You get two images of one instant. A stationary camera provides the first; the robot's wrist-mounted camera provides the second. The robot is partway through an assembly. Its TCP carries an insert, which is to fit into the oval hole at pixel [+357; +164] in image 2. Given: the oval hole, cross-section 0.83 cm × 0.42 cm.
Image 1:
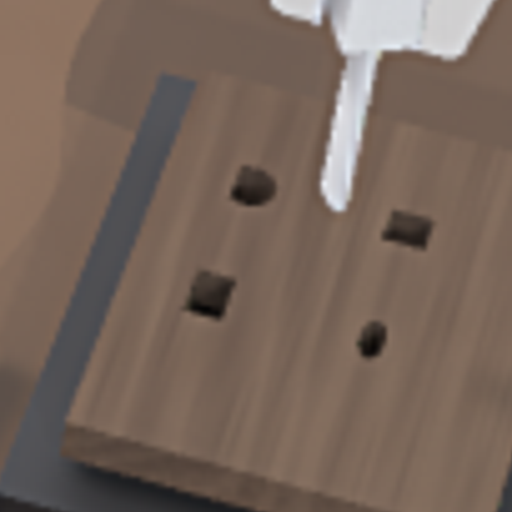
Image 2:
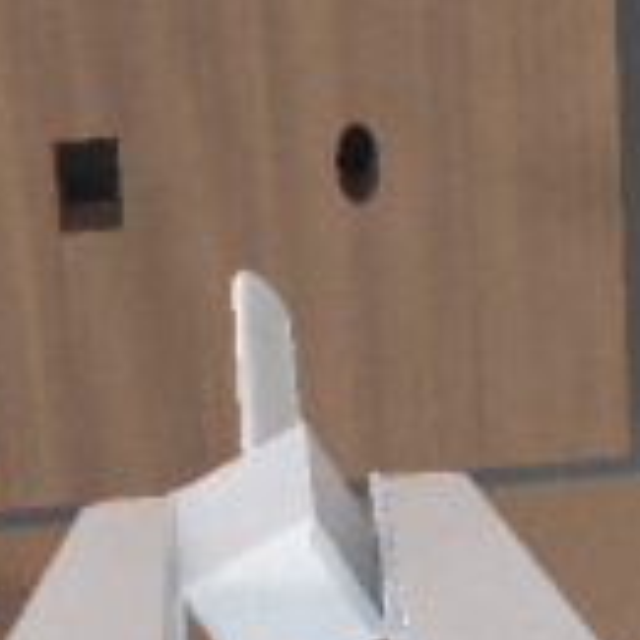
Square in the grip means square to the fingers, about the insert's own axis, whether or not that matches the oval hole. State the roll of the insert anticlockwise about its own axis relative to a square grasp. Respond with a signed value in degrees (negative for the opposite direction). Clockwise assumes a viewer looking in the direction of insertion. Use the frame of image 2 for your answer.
27

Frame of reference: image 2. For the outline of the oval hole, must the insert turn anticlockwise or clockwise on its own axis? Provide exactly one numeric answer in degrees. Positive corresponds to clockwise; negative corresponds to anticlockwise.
27

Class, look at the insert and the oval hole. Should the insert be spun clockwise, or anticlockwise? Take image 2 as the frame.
clockwise

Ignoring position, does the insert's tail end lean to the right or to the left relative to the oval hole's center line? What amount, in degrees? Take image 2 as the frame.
0°
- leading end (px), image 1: (334, 192)
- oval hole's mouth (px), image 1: (372, 339)
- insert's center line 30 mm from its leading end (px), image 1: (364, 45)
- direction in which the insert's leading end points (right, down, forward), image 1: [-0.13, 0.68, 0.73]
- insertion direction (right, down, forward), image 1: [-0.13, 0.69, 0.71]
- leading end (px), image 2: (262, 307)
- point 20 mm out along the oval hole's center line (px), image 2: (372, 248)
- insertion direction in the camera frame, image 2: [-0.09, -0.25, 0.97]
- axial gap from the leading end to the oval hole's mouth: 28.6 mm
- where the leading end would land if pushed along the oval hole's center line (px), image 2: (253, 181)
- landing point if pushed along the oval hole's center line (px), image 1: (307, 325)

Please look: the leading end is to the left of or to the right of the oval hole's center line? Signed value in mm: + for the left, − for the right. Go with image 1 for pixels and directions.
10.0

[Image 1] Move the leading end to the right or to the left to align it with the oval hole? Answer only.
right
